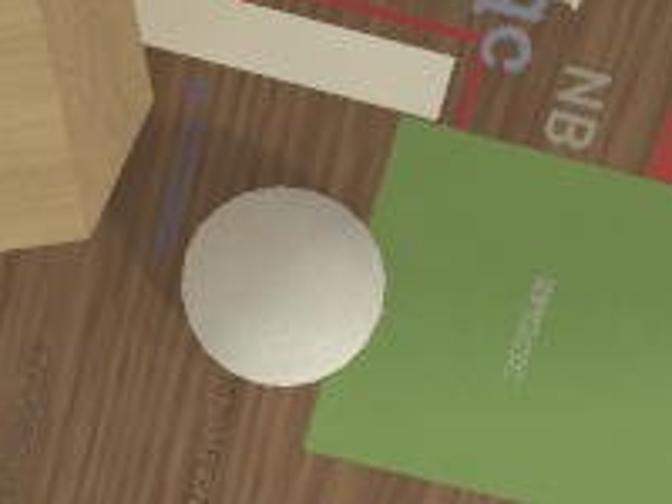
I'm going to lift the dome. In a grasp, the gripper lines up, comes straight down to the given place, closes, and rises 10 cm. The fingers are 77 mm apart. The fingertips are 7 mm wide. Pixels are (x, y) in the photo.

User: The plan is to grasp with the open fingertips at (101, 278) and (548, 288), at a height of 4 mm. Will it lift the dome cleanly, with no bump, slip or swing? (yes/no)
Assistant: yes
